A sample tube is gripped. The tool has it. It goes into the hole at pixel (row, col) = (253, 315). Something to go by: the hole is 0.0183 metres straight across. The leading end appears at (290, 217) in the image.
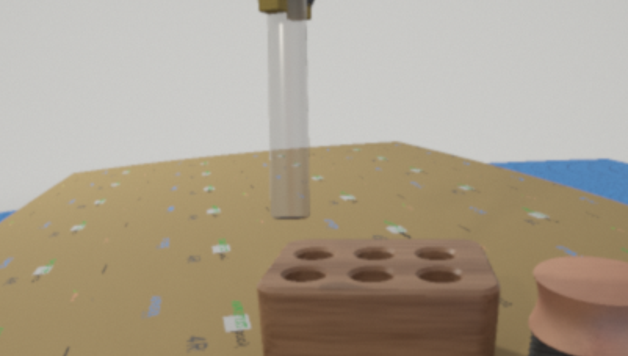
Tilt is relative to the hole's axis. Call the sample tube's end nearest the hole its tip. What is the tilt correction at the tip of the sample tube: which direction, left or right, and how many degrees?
Right, 2.7°
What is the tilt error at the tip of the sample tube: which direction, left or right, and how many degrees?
Left, 2.7°
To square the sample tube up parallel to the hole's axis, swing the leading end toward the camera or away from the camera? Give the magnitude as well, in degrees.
Away, 8.1°
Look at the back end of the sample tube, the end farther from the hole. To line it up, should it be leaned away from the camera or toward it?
Toward it
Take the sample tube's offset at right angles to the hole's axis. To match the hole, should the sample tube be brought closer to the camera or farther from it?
Farther
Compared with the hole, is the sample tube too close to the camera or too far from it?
Too close
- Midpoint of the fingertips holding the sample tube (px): (287, 15)
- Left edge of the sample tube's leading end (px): (272, 218)
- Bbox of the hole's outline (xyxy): [296, 247, 333, 258]
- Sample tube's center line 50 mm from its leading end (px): (288, 100)
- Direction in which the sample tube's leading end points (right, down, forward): [0.02, 0.98, 0.18]
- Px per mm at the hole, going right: 2.0
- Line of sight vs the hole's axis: 72.8°
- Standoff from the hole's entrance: 0.0251 m
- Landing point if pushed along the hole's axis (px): (294, 273)
